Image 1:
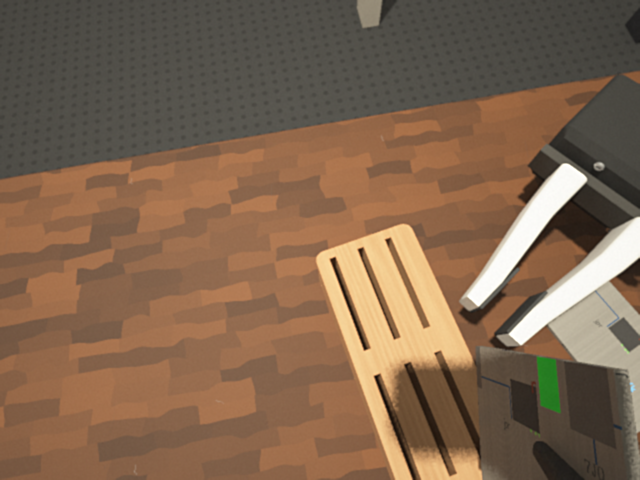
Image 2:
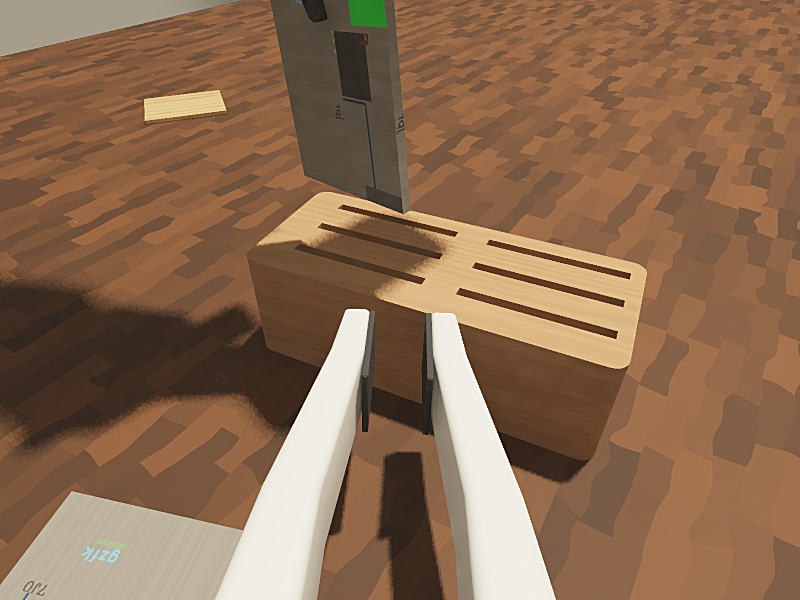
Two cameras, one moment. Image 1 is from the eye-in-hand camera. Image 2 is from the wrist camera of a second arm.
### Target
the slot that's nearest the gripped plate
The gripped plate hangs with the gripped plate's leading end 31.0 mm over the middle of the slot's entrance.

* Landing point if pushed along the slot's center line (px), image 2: (357, 263)
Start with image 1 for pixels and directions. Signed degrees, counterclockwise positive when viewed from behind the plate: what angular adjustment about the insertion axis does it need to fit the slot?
+22
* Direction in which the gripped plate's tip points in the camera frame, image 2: [0.08, 0.82, 0.57]
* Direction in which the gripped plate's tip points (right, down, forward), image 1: [0.03, 0.21, 0.98]
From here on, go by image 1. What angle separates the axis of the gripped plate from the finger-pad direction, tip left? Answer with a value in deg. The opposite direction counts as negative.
0
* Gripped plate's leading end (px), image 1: (482, 410)
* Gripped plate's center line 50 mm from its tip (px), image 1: (542, 445)
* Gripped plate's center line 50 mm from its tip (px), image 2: (331, 38)
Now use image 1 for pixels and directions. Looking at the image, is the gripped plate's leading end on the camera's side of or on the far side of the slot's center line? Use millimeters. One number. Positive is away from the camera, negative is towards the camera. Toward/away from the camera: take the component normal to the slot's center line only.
-0.1
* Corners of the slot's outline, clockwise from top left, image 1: (433, 352), (441, 350), (489, 460), (481, 463)
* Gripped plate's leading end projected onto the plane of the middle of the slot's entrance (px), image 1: (460, 404)
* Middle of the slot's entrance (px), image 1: (460, 404)
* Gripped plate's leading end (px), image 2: (353, 192)
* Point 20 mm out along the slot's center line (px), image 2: (354, 219)
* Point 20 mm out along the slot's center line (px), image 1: (473, 407)
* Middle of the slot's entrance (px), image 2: (357, 263)
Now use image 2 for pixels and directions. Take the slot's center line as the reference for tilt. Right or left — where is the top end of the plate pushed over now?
It is pushed over to the left.
